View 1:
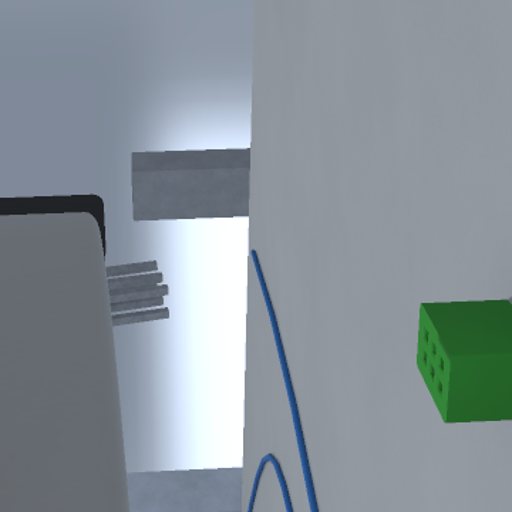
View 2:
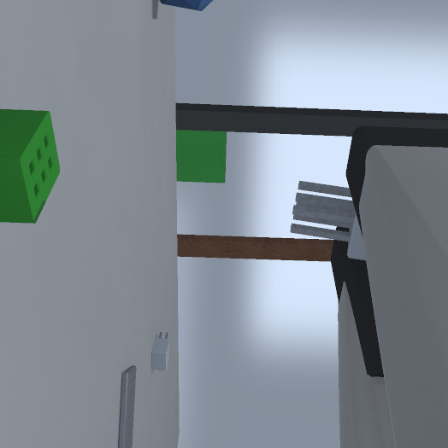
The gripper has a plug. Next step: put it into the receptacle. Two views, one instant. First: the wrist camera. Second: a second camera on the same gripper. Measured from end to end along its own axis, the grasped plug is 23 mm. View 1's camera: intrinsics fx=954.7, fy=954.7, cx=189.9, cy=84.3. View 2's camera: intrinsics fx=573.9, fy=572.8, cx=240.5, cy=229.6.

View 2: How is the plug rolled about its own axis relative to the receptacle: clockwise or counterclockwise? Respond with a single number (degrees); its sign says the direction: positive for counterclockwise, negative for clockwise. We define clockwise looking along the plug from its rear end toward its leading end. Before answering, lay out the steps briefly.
Across its leading end, its midline runs from (293, 217) to (296, 194)
Matched to the receptacle, that would run from (293, 217) to (296, 194)
So it's rolled about 0°
Answer: 0

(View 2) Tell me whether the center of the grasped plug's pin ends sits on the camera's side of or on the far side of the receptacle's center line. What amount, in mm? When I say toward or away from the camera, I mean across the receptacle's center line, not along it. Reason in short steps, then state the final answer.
View 2: leading end at (294, 206), receptacle at (42, 165)
View 1: leading end at (162, 288), receptacle at (432, 360)
Let g be the gap along the axis, d the offset away from view 2's camera, and s the offset downward in view 2
s ≈ 4.6 mm
In view 2 it looks 37.7 mm out along the axis: 0.95 g + 0.31 d - 0.01 s = 37.7
In view 1 it looks -11.1 mm across the axis (down is positive): -0.93 d - 0.38 s = -11.1
Solving: g = 36.5 mm, d = 10.1 mm
Answer: 10.1 mm to the far side

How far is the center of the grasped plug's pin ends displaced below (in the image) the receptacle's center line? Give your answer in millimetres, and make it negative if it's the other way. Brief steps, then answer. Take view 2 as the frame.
Leading end at (294, 206), receptacle at (42, 165)
Gap along the axis ≈ 36.4 mm
Pushed straight in, it lands at (62, 197)
Its miss has a component of 31.3 px down in the image
Scale that way ≈ 6.78 px/mm
Offset = 31.3 / 6.78 = 4.6 mm
Answer: 4.6

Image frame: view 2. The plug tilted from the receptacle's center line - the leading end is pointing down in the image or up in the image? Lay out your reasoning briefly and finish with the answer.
Leading end at (294, 206)
10 mm back along its center line: (358, 215)
If it were straight, that would be at (357, 208)
The difference has a component of 7.0 px down in the image
At about 6.35 px/mm, that's 7.0 / 6.35 = 1.1 mm
Its rear end leans asin(1.1 / 10) = 6° that way, so its leading end points up in the image
Answer: Up

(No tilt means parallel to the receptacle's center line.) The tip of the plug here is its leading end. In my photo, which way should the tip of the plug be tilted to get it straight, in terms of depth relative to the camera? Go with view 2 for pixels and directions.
Toward the camera

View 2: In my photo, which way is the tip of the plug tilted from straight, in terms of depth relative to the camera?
Away from the camera
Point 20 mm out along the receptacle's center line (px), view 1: (286, 367)
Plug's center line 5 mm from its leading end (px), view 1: (126, 293)
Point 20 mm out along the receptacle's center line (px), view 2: (186, 170)
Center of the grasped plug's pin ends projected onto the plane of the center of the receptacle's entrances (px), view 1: (424, 277)
